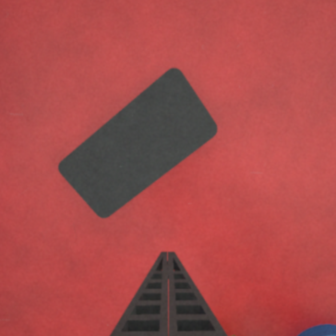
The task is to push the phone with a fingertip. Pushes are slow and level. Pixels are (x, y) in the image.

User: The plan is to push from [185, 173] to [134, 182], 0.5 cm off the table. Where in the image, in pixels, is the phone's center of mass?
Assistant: [136, 149]

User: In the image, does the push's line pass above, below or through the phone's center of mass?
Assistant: Below it

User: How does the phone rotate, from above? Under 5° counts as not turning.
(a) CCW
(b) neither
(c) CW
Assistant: c
